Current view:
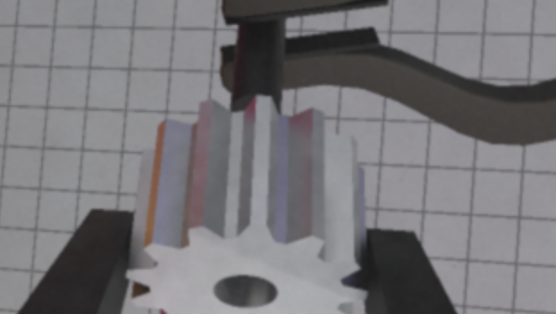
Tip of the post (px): (255, 113)
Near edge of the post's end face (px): (256, 95)
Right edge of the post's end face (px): (281, 115)
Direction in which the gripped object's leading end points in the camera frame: [0.09, -0.84, 0.54]
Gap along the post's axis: 17.0 mm
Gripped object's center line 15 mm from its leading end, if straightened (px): (244, 259)
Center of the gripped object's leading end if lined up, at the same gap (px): (248, 200)
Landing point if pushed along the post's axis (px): (257, 82)
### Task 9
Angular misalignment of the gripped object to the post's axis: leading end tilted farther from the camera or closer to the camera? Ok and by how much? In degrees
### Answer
Closer, 2°
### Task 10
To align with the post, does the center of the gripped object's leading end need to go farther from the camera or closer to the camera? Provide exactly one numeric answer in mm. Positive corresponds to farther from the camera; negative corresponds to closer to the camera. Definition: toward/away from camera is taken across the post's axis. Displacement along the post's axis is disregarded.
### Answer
6.7
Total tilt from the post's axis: 2°
